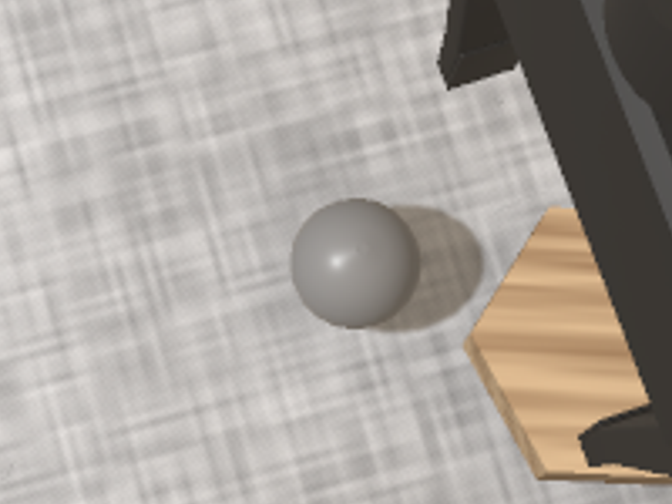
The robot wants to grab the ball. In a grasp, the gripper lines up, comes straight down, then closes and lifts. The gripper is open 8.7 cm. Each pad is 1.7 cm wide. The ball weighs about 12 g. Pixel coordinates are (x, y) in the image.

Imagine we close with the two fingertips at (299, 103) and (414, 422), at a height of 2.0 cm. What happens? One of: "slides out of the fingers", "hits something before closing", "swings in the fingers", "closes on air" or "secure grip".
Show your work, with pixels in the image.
Way in: clear.
The fingers overlap it by 1.4 cm from their tips.
Width at the pads: 3.1 cm
Once gripped, the pads press on it about 10° from head-on.
Weight: about 12 g
Center of mass: (355, 263), 0.0 cm horizontally from the middle of where it's gripped
The pads can hold that.
Answer: secure grip
